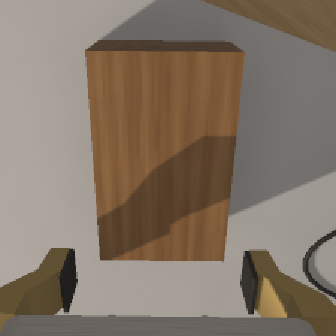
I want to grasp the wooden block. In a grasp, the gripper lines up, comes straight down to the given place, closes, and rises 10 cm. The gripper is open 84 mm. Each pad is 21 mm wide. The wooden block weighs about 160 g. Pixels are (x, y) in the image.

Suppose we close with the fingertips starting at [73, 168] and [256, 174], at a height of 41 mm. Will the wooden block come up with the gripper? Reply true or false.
false
